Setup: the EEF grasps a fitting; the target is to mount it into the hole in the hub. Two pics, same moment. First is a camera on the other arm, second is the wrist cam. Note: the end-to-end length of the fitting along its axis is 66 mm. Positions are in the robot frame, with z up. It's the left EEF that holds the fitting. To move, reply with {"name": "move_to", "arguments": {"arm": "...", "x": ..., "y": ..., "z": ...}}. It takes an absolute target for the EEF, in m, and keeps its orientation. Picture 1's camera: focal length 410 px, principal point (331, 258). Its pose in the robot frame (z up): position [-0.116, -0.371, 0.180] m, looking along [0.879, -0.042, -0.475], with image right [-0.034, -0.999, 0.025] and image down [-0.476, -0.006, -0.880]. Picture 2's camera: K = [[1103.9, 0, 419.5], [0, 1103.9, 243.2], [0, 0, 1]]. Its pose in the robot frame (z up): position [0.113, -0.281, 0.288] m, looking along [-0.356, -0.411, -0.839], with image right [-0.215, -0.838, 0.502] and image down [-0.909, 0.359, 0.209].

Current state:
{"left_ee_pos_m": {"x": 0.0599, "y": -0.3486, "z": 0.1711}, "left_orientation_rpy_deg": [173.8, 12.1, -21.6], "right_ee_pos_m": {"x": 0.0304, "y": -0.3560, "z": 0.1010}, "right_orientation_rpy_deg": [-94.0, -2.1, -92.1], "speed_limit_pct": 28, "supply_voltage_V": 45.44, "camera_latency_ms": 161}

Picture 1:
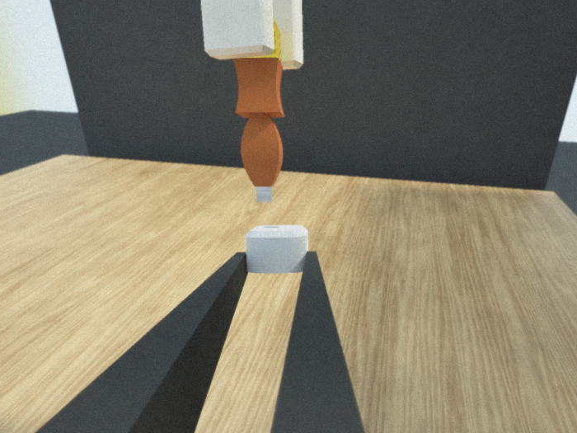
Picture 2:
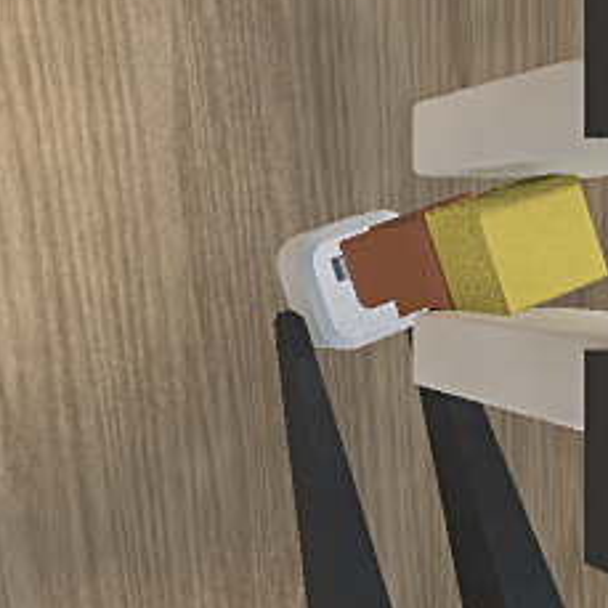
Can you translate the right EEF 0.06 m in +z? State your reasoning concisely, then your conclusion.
Now at {"x": 0.0304, "y": -0.3560, "z": 0.1010}
Move by {"x": 0.0000, "y": 0.0000, "z": 0.0600}
x: 0.0304 + 0.0000 = 0.0304
y: -0.3560 + 0.0000 = -0.3560
z: 0.1010 + 0.0600 = 0.1610
So: {"name": "move_to", "arguments": {"arm": "right", "x": 0.0304, "y": -0.3560, "z": 0.1610}}

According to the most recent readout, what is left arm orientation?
[173.8, 12.1, -21.6]
